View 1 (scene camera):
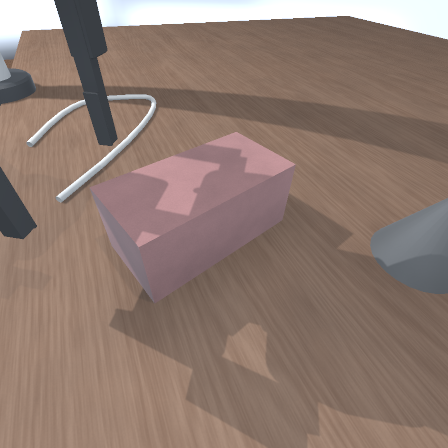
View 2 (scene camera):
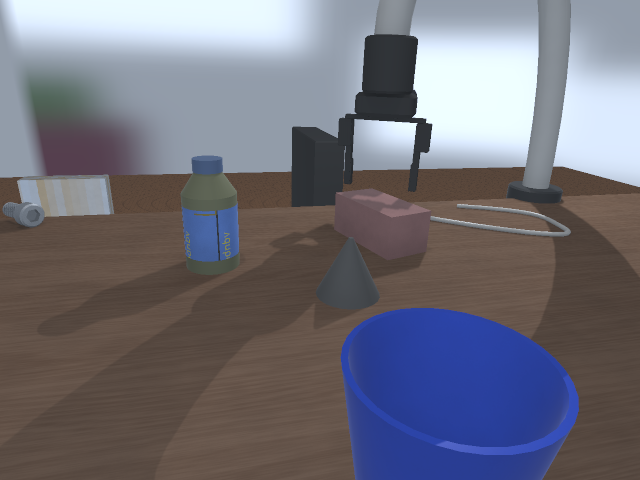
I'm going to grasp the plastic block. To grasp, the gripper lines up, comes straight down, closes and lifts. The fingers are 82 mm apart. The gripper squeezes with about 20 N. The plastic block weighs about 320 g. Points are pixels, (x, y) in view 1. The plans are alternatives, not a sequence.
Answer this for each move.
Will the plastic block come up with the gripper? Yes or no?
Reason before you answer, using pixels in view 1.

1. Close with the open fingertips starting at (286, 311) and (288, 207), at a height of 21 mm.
Way in: a finger hits the plastic block at (290, 167).
Answer: No

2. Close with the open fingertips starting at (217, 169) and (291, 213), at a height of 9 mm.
Way in: clear.
The fingers overlap it by 42 mm from their tips.
Width at the pads: 58 mm
Once gripped, the pads press on it head-on.
Weight: about 320 g
Center of mass: (200, 206), 57 mm horizontally from the middle of where it's gripped
The pads can hold that.
Answer: Yes

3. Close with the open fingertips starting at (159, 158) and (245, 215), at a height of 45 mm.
Way in: clear.
The fingers overlap it by 6 mm from their tips.
Width at the pads: 59 mm
Once gripped, the pads press on it about 5° from head-on.
Weight: about 320 g
Center of mass: (200, 206), 1 mm horizontally from the middle of where it's gripped
The pads can hold that.
Answer: Yes

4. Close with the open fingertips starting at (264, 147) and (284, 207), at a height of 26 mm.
Way in: clear.
The fingers overlap it by 25 mm from their tips.
They only catch its edge, so the first finger pushes it aside.
Answer: No

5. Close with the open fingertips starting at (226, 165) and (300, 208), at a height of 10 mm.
Way in: clear.
Between the pads: nothing. They close 2 mm to the side of it.
Answer: No

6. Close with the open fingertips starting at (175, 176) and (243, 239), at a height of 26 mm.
Way in: clear.
The fingers overlap it by 26 mm from their tips.
Width at the pads: 59 mm
Once gripped, the pads press on it head-on.
Weight: about 320 g
Center of mass: (200, 206), 4 mm horizontally from the middle of where it's gripped
The pads can hold that.
Answer: Yes

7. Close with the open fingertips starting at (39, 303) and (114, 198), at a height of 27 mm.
Way in: clear.
The fingers overlap it by 25 mm from their tips.
They only catch its edge, so the first finger pushes it aside.
Answer: No

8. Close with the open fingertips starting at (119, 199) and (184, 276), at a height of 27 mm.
Way in: clear.
The fingers overlap it by 25 mm from their tips.
Width at the pads: 58 mm
Once gripped, the pads press on it head-on.
Weight: about 320 g
Center of mass: (200, 206), 41 mm horizontally from the middle of where it's gripped
The pads can hold that.
Answer: Yes
